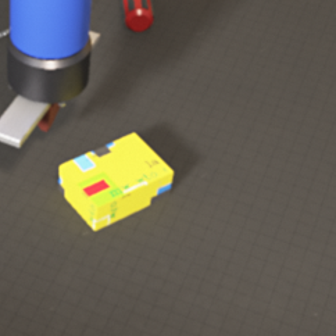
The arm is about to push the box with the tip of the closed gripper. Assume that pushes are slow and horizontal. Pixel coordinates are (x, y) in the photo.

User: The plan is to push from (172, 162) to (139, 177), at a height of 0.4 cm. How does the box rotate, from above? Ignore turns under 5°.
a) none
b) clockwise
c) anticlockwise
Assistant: a
